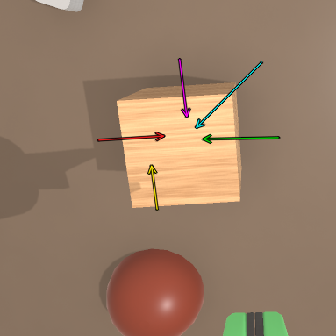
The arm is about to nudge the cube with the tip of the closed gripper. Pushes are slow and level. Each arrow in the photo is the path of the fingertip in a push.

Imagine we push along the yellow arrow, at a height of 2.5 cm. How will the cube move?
It slides, and turns clockwise by about 10° (seen from above).
